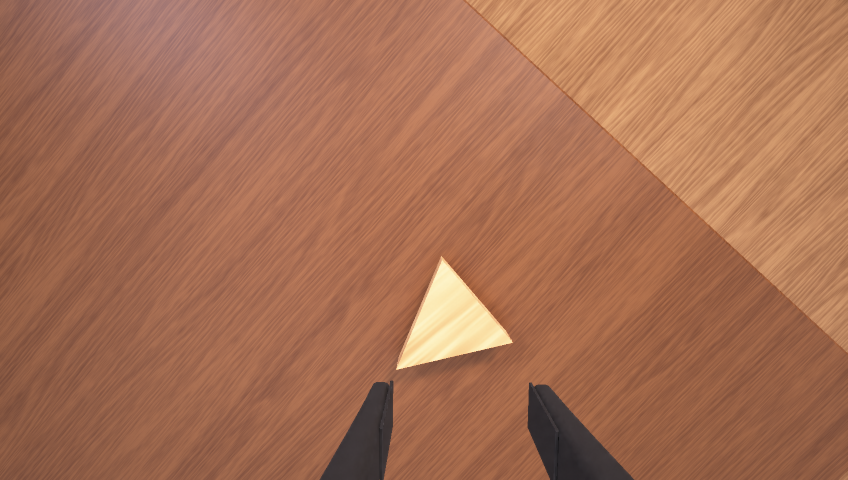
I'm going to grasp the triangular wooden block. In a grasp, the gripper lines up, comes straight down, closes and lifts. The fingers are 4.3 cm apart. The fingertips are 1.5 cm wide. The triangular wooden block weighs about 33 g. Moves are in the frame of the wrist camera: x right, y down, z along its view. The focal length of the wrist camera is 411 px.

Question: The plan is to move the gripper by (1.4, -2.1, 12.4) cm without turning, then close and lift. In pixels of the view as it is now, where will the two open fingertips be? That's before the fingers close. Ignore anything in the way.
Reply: (429, 289) and (499, 290)

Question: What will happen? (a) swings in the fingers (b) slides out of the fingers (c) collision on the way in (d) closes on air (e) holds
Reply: d

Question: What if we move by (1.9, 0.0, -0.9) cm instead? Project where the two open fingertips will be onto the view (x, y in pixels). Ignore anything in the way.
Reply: (454, 414) and (599, 417)

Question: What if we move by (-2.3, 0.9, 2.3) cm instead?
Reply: (337, 402) and (452, 404)

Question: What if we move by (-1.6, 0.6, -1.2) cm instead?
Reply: (336, 438) and (483, 440)

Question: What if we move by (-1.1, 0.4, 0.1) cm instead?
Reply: (359, 413) and (493, 415)

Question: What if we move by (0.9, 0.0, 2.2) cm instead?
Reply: (422, 379) and (538, 381)

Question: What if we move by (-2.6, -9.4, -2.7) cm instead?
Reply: (283, 76) and (452, 76)

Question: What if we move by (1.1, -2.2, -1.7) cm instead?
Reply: (427, 346) and (582, 348)

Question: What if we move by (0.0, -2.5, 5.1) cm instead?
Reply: (401, 300) and (498, 301)
